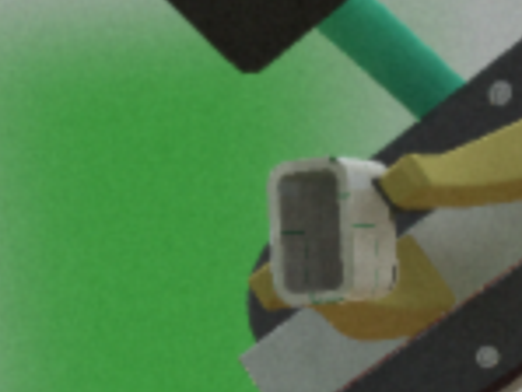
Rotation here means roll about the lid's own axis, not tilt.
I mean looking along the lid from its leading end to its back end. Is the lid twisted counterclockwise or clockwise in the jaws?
clockwise

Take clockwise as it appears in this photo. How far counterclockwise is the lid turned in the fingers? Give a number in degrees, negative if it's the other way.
-31

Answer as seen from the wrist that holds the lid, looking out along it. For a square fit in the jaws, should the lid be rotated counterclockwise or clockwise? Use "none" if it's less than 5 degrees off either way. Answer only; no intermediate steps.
clockwise
